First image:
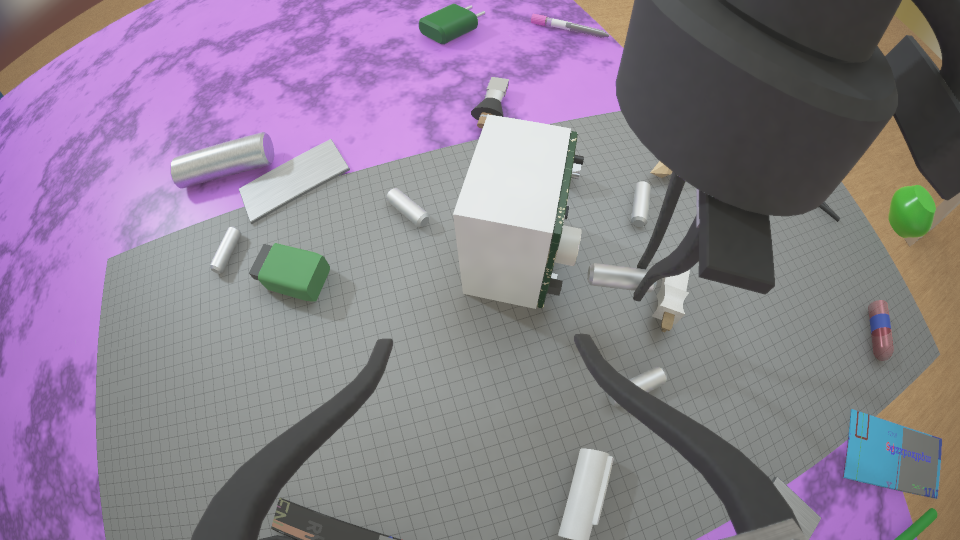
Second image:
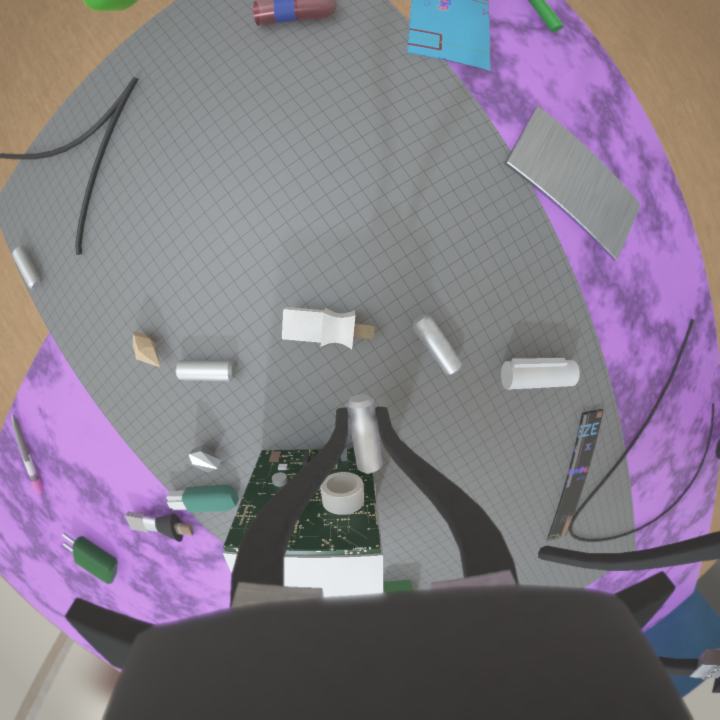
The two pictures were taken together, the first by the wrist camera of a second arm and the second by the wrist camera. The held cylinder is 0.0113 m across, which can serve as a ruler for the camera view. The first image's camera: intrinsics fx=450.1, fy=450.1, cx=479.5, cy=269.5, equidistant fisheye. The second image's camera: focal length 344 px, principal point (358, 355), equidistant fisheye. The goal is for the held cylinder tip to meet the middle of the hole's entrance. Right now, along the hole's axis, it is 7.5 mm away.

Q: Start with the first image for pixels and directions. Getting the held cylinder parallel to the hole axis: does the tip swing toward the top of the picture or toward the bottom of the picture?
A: up
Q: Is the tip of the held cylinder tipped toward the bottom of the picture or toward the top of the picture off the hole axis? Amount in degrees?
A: down, 5°
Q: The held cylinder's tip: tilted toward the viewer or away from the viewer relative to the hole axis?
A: toward
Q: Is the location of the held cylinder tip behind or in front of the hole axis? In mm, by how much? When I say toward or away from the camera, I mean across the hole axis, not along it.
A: in front, 6.1 mm
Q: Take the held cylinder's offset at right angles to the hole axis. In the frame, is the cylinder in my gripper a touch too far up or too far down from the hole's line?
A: down
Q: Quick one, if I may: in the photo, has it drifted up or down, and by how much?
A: Down, 11.7 mm
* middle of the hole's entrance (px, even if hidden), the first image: (577, 247)
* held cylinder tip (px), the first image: (588, 273)
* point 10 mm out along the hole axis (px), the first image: (596, 251)
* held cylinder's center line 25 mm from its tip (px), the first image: (636, 279)
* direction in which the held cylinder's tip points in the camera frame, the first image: [-0.99, -0.12, 0.09]
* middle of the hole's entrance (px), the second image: (341, 483)
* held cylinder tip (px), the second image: (370, 468)
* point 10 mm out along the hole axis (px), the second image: (340, 466)
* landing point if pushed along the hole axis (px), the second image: (370, 481)
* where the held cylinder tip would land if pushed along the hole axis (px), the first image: (573, 270)
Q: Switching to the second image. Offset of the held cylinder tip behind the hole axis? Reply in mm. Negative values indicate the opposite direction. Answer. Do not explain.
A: +0.6
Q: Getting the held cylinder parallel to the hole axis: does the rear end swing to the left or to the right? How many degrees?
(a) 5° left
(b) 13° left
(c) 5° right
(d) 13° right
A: c
